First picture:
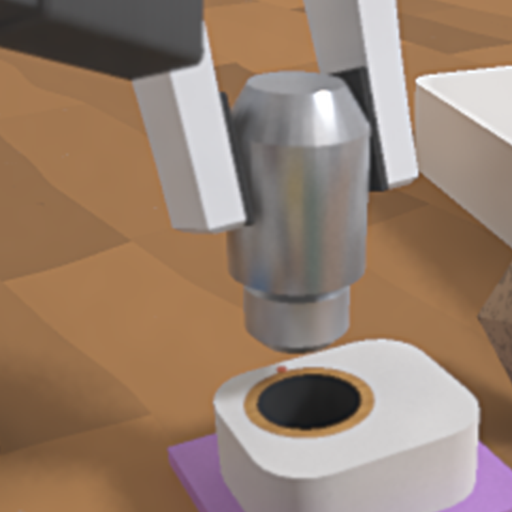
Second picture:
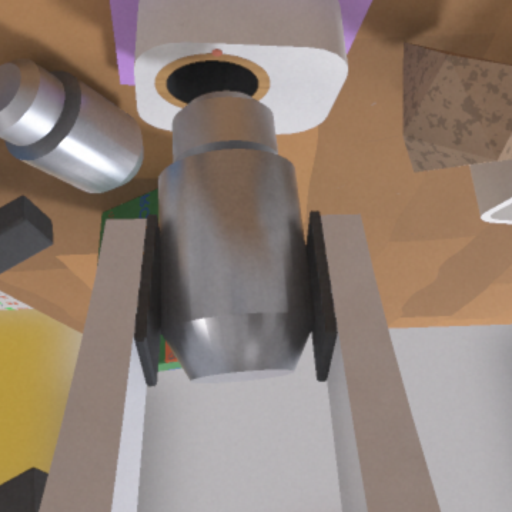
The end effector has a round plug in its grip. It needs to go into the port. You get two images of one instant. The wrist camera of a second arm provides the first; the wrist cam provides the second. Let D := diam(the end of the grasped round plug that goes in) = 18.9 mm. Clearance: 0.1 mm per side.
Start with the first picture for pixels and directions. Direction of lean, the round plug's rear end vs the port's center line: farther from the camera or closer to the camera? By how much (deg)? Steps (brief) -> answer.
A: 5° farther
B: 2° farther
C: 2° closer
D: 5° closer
If it were straight, the round plug would be seen about 61° from end-on
It's seen about 63° from end-on
Its rear end leans 63 - 61 = 2° farther from the camera, so its tip points closer to the camera
=> B
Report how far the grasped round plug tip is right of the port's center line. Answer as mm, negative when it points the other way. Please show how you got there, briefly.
Tip at x=296, y=337, port at x=309, y=400
Gap along the axis ≈ 9.4 mm
Pushed straight in, it lands at x=299, y=380
Its miss has a component of 9.1 px left
Scale that way ≈ 5.45 px/mm
Offset = 9.1 / 5.45 = 1.7 mm
=> -1.7
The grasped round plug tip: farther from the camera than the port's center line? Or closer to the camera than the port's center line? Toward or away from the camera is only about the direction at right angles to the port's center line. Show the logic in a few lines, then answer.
The first picture: tip at x=296, y=337, port at x=309, y=400
The second picture: tip at x=222, y=109, port at x=212, y=85
Let g be the gap along the axis, d the offset away from the first picture's camera, and s the offset to the right in the first picture
s ≈ -1.7 mm
In the first picture it looks 11.7 mm out along the axis: 0.84 g + 0.54 d = 11.7
In the second picture it looks 4.4 mm out along the axis: 0.86 g - 0.45 d + 0.23 s = 4.4
Solving: g = 9.3 mm, d = 7.2 mm
=> farther
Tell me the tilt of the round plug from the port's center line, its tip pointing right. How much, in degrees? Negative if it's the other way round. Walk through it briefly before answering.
Tip at x=296, y=337
30 mm back along its center line: x=296, y=179
If it were straight, that would be at x=287, y=181
The difference has a component of 8.7 px right
At about 5.96 px/mm, that's 8.7 / 5.96 = 1.5 mm
Its rear end leans asin(1.5 / 30) = 3° that way, so its tip points left
=> -3
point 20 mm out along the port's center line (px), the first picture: x=304, y=302
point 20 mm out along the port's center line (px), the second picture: x=212, y=176
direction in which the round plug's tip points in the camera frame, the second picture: [-0.08, -0.87, 0.48]
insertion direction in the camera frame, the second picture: [-0.03, -0.88, 0.48]
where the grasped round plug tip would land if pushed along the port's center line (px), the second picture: x=221, y=66
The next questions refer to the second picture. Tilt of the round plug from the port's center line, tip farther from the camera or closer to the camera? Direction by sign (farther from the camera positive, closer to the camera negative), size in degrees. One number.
0
